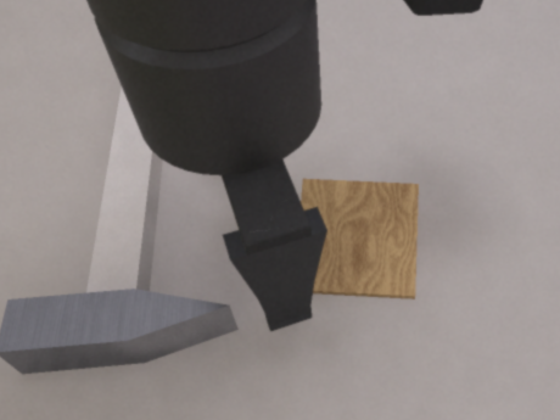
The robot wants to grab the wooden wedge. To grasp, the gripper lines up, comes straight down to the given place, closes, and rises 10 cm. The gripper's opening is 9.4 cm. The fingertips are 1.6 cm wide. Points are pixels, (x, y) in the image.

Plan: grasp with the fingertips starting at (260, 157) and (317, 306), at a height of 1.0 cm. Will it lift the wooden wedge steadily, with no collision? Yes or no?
No
